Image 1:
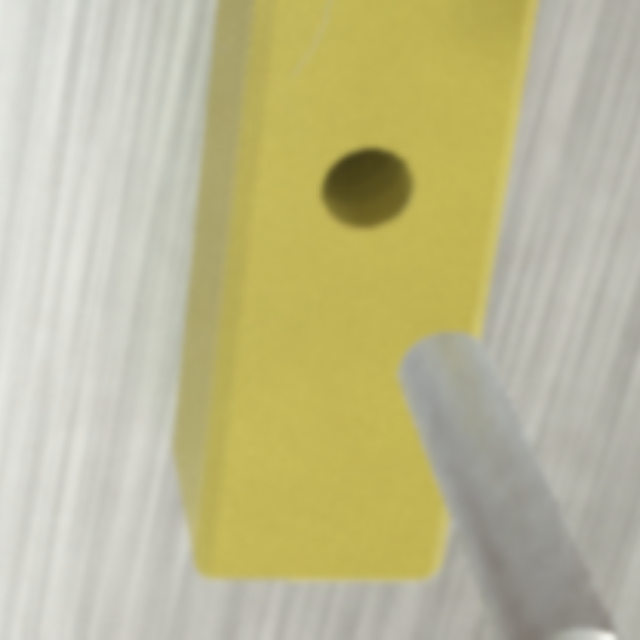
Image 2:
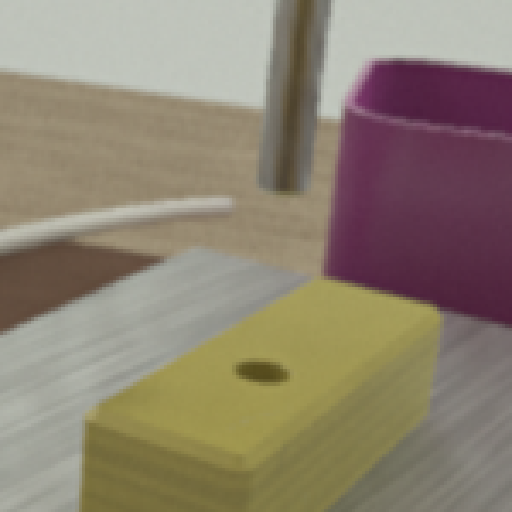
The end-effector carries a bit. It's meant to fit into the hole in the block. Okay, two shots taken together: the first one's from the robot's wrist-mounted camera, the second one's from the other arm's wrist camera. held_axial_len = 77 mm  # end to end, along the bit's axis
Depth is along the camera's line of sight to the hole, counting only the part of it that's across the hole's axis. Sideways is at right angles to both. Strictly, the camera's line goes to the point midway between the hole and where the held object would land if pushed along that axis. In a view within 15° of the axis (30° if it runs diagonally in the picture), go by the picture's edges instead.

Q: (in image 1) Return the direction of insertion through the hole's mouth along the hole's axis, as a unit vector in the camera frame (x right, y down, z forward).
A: [-0.06, -0.39, 0.92]
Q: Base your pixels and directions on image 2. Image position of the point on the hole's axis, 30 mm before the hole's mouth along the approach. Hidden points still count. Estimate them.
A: (283, 182)
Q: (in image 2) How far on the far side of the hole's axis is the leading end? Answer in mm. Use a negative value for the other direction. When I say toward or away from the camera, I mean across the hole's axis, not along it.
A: -0.5
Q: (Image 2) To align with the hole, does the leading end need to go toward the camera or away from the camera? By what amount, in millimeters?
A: away, 0.5 mm
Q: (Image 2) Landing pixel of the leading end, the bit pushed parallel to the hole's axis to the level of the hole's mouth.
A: (261, 372)
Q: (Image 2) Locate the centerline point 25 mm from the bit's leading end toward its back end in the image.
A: (301, 18)
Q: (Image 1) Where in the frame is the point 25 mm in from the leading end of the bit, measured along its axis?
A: (532, 579)
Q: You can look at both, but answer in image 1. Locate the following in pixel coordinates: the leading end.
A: (443, 365)
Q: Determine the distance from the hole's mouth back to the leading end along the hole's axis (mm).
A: 28.9 mm
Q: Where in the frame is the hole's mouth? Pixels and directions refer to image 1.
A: (367, 189)
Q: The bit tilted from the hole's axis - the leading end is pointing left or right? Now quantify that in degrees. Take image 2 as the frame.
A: 0 degrees
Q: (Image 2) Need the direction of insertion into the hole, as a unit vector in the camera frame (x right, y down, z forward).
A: [-0.09, 0.94, 0.32]
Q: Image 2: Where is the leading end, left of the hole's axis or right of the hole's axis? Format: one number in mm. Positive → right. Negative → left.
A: -0.1
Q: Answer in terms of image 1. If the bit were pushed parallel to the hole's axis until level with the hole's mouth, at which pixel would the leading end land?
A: (367, 184)
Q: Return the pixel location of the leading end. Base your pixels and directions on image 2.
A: (282, 190)
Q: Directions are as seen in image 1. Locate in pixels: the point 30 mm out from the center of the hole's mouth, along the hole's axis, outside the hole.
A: (447, 379)
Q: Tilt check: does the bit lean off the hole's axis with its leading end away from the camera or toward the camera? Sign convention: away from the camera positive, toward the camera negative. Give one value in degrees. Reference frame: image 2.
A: 0
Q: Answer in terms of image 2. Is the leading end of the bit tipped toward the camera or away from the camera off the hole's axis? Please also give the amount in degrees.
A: 0 degrees
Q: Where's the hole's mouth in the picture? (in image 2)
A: (262, 371)
